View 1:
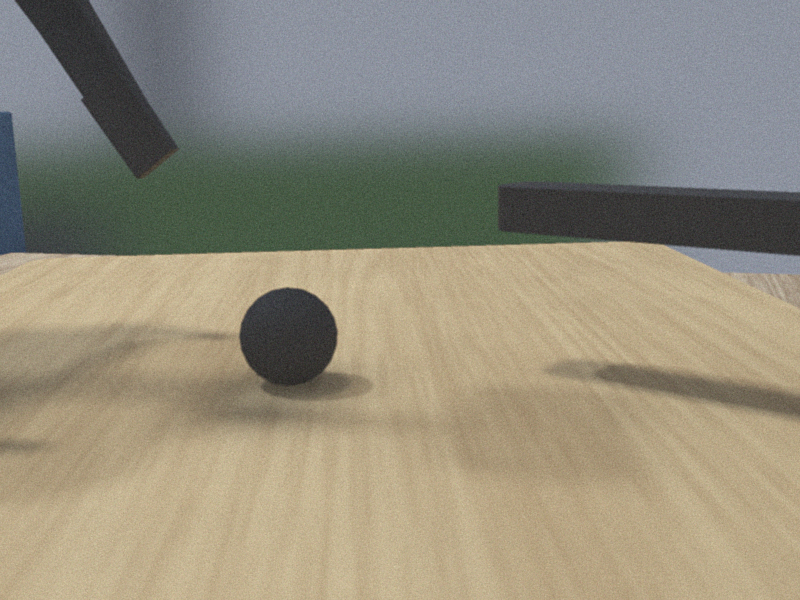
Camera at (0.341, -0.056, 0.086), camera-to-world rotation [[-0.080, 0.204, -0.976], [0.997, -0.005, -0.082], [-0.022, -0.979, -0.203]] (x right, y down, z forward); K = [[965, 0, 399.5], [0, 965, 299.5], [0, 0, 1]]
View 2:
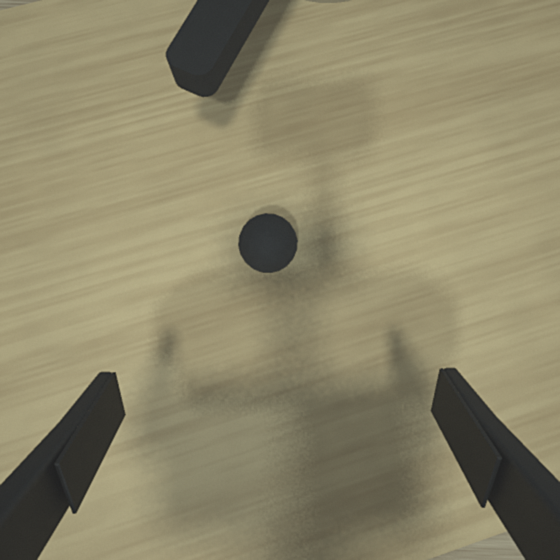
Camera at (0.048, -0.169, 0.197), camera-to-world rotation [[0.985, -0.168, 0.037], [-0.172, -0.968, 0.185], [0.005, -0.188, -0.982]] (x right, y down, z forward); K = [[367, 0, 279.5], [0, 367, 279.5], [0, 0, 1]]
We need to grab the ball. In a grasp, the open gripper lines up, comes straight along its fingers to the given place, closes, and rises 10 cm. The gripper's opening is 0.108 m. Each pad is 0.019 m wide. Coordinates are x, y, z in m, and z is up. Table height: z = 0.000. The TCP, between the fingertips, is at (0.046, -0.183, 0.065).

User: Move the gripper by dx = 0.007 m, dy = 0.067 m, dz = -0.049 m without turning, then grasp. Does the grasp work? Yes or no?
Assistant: Yes
